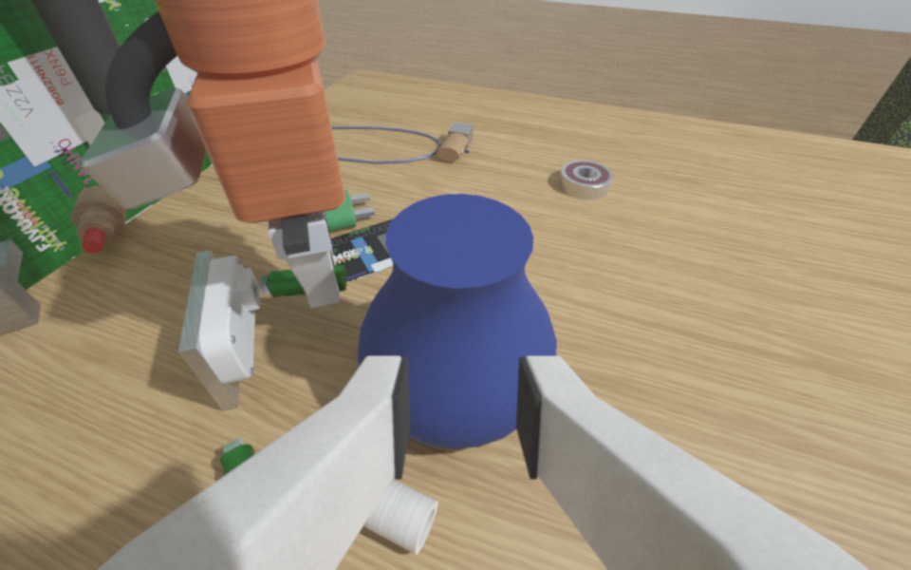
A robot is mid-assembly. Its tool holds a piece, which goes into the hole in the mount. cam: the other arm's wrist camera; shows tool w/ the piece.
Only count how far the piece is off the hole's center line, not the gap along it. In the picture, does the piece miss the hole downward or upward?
It misses upward in the picture.
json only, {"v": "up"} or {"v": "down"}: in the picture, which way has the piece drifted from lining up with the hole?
{"v": "up"}
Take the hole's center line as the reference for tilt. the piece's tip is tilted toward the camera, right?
no
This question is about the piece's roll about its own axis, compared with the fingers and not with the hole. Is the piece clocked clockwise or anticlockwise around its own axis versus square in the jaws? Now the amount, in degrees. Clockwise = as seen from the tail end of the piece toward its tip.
Unclear from this view: somewhere between 23° clockwise and 11° anticlockwise. I'd look again from closer, or from another side.
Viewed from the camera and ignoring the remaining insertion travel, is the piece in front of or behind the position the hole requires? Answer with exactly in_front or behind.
behind
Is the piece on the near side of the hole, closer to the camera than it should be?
No
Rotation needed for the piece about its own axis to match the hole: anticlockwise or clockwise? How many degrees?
Unclear from this view: somewhere between 26° clockwise and 8° anticlockwise. I'd look again from closer, or from another side.
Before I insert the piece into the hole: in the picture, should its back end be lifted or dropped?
Lifted
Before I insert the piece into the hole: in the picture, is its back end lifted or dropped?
Dropped
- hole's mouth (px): (254, 288)
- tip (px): (262, 285)
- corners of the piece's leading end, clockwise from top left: (261, 275), (266, 285), (263, 294), (258, 285)
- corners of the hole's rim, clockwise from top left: (252, 277), (257, 288), (256, 298), (252, 288)
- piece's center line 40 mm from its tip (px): (328, 279)
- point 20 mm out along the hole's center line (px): (289, 281)
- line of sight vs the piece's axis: 69°
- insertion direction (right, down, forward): [-0.96, 0.20, -0.20]
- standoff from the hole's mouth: 2.9 mm
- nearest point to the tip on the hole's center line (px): (259, 287)
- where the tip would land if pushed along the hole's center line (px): (257, 286)
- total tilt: 12°
